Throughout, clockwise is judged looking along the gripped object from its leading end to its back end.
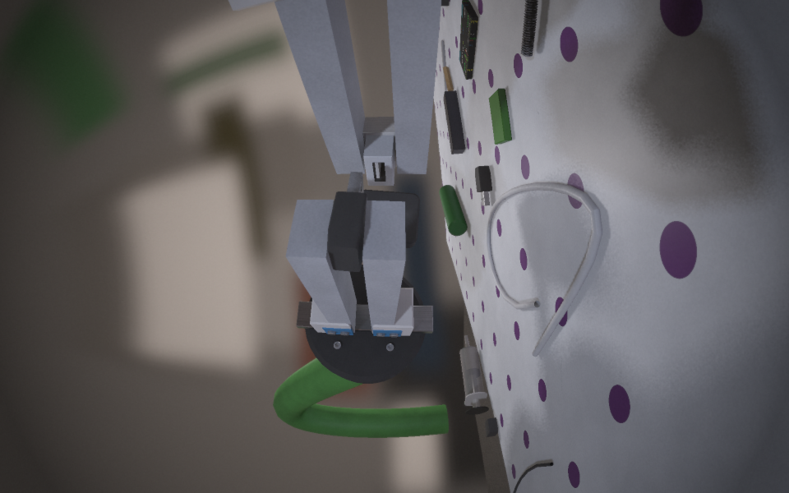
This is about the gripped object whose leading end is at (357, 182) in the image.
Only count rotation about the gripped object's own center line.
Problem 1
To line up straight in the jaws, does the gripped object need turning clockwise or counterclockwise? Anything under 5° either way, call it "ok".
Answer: ok
